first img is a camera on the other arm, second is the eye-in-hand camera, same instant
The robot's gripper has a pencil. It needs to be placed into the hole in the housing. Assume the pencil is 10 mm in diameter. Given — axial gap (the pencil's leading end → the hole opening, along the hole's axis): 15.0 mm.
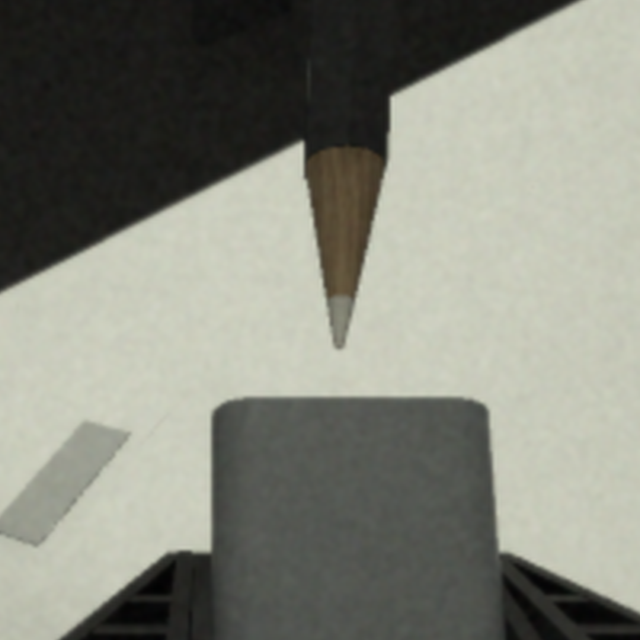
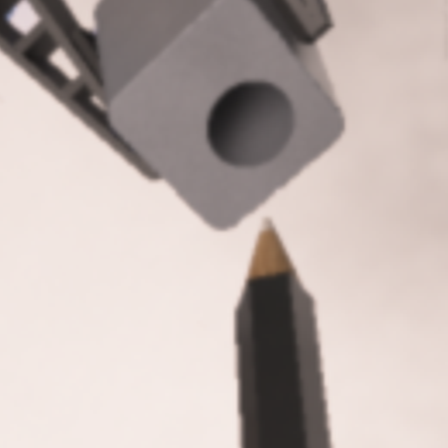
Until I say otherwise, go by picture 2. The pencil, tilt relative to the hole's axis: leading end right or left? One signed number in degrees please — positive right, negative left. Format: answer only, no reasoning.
5
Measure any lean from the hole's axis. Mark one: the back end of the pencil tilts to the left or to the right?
left
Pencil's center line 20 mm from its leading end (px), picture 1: [345, 171]
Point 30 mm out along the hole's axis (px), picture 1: [308, 200]
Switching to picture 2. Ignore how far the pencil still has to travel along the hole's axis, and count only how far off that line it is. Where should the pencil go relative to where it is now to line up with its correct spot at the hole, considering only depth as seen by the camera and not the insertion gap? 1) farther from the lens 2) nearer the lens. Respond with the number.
2
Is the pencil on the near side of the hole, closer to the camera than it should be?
No
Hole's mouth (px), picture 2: [250, 125]
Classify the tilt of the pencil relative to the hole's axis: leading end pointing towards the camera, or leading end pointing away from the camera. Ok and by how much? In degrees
4° away
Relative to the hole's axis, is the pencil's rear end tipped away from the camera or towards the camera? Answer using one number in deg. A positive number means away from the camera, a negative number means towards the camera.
-4
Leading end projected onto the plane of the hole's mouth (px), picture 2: [250, 160]
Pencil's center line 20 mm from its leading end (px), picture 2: [273, 304]
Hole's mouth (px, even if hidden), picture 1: [315, 467]
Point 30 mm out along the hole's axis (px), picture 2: [285, 250]
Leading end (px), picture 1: [339, 347]
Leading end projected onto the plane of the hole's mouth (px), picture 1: [343, 482]
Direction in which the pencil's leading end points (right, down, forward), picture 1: [-0.05, 0.98, -0.18]
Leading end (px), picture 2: [266, 219]
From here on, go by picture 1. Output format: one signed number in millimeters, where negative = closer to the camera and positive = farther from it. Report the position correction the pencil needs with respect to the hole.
-4.3
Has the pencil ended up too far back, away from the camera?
Yes
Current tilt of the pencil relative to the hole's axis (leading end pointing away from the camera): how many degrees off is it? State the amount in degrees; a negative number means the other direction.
6
